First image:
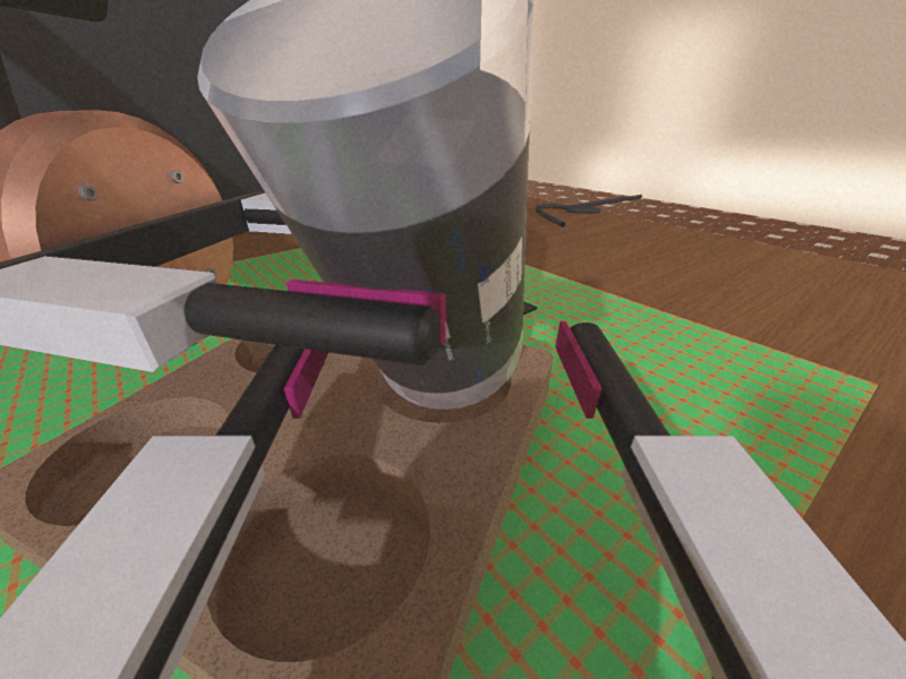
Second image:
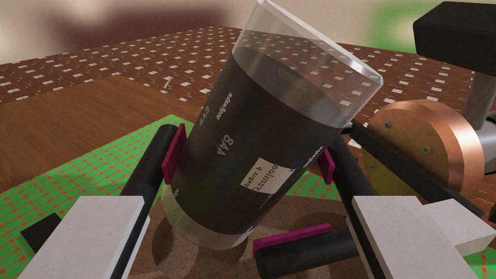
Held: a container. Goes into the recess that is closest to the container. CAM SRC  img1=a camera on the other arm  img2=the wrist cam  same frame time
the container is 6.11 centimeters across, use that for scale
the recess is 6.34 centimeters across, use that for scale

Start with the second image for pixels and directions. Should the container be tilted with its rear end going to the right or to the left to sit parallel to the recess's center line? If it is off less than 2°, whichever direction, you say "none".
left
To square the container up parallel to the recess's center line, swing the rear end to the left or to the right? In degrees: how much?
left, 28.0°
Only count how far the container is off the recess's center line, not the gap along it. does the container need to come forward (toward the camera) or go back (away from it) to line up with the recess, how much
forward, 3.1 mm
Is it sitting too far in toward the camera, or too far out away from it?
Too far out away from it
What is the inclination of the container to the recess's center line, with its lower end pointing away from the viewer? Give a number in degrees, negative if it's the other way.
8.4
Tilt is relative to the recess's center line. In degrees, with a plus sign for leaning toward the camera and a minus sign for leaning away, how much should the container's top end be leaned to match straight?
-8.4°
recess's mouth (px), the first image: (443, 376)
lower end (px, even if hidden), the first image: (448, 343)
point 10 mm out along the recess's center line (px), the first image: (442, 359)
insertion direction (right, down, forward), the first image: [0.02, 0.85, 0.52]
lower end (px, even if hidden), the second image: (208, 205)
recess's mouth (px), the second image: (201, 234)
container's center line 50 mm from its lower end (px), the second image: (246, 149)
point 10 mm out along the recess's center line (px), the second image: (199, 224)
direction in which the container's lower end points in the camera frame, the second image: [-0.49, 0.73, 0.48]
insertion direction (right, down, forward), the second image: [0.00, 0.84, 0.55]
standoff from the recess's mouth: 22.7 mm
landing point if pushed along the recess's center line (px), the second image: (211, 228)
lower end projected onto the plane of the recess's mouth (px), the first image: (449, 386)
